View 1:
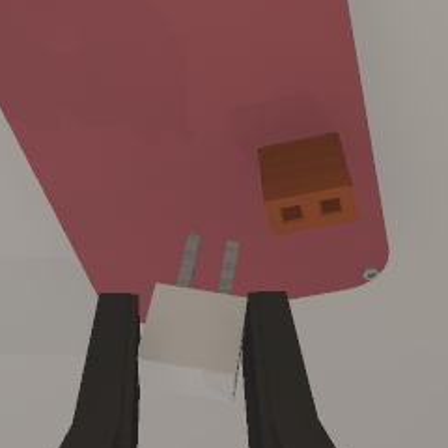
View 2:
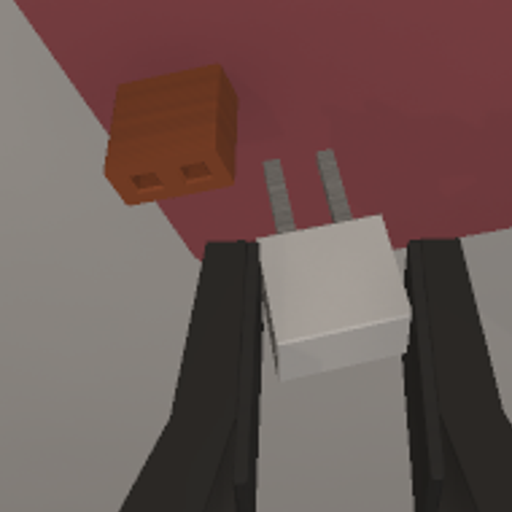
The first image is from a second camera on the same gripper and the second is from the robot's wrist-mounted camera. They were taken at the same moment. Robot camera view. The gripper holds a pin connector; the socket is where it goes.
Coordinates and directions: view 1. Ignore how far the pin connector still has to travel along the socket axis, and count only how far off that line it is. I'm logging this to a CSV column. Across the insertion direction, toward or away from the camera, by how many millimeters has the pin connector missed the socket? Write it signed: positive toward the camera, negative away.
-3.8
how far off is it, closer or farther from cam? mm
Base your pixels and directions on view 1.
farther, 3.8 mm
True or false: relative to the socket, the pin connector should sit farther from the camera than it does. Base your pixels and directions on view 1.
False
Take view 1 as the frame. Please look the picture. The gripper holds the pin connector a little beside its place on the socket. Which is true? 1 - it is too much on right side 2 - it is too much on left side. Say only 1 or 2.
2
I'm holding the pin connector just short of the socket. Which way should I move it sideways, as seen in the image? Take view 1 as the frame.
Right.
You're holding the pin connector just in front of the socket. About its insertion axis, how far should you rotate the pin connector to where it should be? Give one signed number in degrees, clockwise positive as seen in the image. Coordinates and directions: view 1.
-15.9°
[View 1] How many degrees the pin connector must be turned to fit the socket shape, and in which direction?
15.9° counterclockwise
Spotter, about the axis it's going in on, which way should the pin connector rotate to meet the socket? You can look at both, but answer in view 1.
Counterclockwise
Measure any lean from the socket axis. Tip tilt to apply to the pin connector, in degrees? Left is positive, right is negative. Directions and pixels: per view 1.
+10.8°
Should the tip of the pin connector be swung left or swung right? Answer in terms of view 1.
It should be swung left.
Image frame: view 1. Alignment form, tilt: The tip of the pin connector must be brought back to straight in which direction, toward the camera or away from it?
The tip must be brought back 2.3° away from the camera.
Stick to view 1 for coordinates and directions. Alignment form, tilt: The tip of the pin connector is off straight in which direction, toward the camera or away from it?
The tip is off straight by 2.3° toward the camera.
